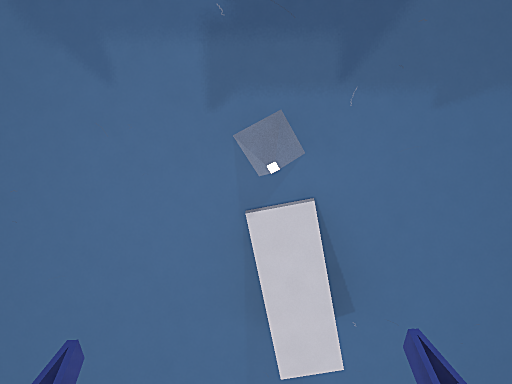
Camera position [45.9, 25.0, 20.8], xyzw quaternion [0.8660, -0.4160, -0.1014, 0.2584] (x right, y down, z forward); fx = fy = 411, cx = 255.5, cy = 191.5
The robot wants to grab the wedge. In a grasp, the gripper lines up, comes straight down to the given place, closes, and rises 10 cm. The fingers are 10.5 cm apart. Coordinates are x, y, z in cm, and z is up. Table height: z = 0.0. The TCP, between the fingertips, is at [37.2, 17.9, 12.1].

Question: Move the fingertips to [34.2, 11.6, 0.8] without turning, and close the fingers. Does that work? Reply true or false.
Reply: true

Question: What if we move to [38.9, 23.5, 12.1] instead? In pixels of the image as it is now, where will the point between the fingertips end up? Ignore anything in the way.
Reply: [118, 224]

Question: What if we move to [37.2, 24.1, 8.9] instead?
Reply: [99, 191]

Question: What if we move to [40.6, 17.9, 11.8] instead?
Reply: [318, 274]

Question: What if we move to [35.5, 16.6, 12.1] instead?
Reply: [246, 382]

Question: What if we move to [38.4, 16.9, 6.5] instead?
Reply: [279, 228]
